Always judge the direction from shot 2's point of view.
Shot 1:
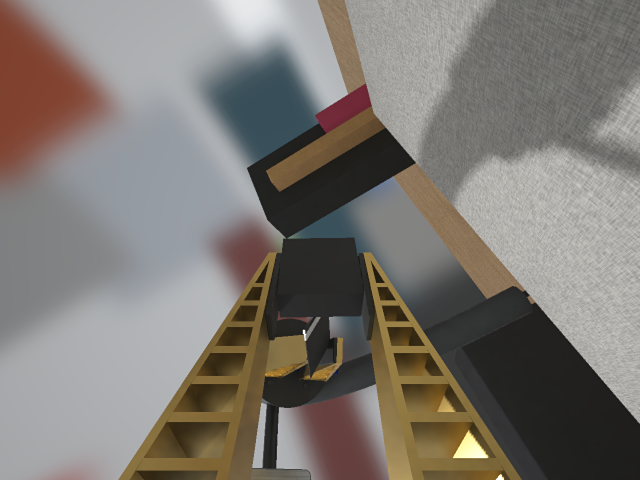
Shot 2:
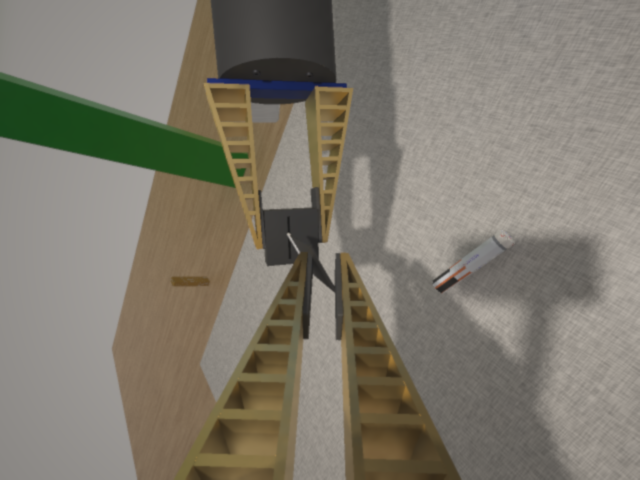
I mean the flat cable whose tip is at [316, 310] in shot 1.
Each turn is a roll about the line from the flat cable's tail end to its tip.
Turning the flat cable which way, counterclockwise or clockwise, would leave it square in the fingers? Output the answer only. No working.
Clockwise
